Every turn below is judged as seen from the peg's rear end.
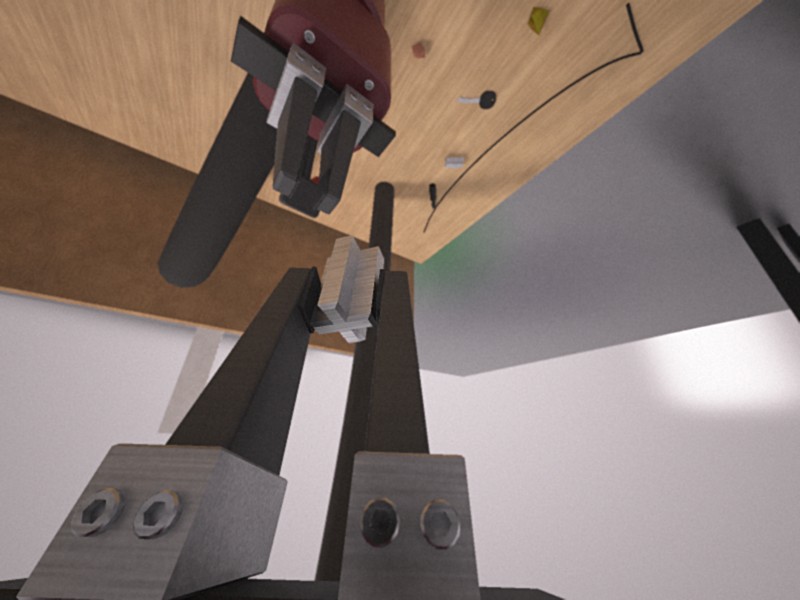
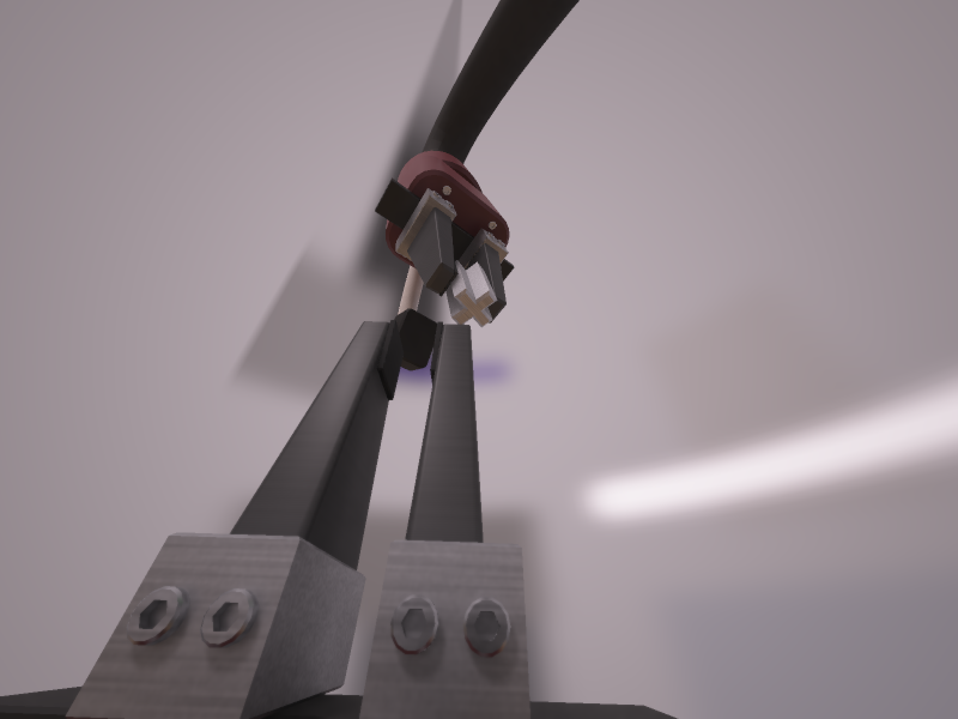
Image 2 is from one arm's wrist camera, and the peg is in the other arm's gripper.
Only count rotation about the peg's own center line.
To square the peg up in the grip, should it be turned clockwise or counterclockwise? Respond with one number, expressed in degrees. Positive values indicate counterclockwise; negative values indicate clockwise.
-18
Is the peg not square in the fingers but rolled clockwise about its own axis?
no
